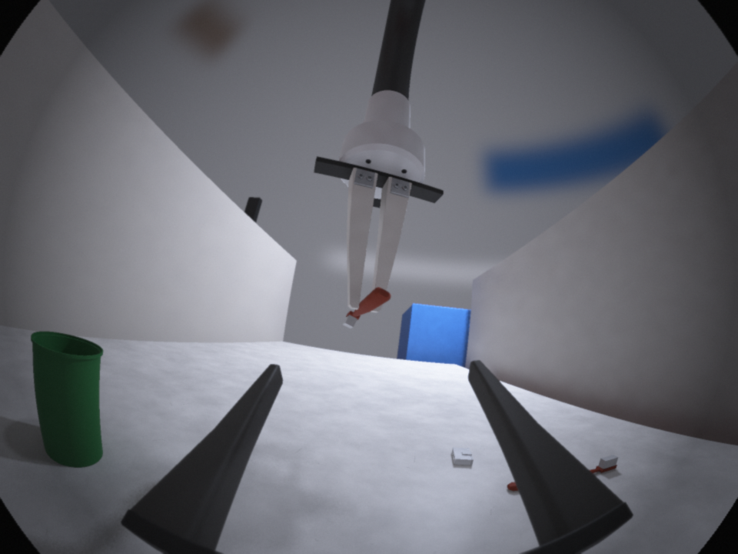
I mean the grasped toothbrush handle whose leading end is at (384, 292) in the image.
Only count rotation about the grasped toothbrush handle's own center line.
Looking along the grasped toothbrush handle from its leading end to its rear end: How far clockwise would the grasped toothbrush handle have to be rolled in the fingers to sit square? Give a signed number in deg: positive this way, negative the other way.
-19
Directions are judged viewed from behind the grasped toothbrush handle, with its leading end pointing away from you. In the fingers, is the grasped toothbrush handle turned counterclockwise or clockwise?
counterclockwise
